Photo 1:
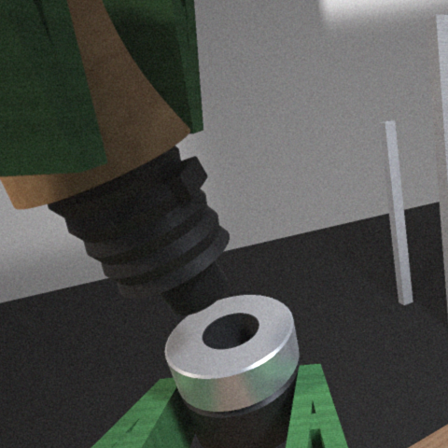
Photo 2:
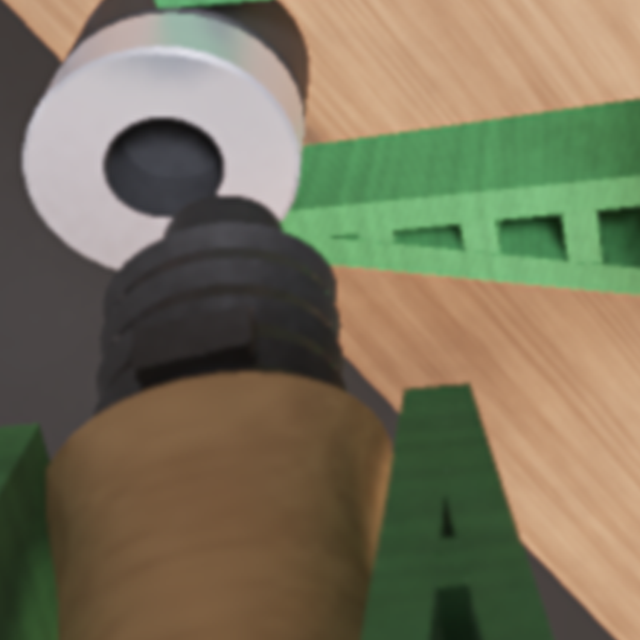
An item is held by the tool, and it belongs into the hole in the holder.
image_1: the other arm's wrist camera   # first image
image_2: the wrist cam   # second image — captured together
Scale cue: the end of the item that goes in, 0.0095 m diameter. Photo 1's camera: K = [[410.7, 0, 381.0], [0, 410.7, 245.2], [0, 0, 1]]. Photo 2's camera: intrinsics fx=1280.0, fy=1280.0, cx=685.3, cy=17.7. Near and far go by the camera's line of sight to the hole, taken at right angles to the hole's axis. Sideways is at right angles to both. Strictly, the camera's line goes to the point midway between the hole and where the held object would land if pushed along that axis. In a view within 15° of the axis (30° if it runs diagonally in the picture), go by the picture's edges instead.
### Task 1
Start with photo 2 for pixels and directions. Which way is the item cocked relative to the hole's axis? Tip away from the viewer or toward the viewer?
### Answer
toward
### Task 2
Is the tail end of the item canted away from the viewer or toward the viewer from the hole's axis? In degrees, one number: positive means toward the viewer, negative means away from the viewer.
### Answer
-13
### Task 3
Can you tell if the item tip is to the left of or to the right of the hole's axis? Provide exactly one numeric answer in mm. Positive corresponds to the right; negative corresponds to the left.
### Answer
6
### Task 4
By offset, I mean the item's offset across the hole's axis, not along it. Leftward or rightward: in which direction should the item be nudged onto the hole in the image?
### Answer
Leftward
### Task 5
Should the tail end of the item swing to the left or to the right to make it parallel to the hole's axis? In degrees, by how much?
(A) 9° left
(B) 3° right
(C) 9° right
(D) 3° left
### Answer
A
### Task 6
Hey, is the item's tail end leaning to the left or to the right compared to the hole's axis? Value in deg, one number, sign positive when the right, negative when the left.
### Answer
9
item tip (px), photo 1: x=201, y=295
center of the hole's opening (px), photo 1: x=231, y=330
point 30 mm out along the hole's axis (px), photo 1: x=190, y=181
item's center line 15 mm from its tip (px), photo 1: x=147, y=218
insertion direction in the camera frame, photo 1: [0.04, 0.87, 0.49]
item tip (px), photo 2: x=223, y=234
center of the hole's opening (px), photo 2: x=164, y=168
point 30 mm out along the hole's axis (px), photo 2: x=101, y=372
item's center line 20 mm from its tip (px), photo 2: x=224, y=435
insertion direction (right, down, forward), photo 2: [-0.22, -0.37, 0.90]
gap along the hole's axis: 13 mm
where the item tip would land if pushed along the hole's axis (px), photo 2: x=238, y=161
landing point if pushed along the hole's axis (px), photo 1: x=219, y=354
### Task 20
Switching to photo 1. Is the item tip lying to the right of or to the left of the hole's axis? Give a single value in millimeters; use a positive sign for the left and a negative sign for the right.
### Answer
3
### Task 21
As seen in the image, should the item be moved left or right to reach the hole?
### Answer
Right
